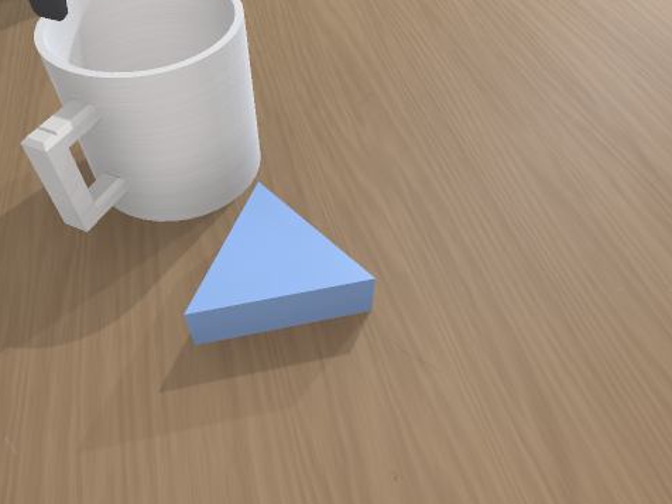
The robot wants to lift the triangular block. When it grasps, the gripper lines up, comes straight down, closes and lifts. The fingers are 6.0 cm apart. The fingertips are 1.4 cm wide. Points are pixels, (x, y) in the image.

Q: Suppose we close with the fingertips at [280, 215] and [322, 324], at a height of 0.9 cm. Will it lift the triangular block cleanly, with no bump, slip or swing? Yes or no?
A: No
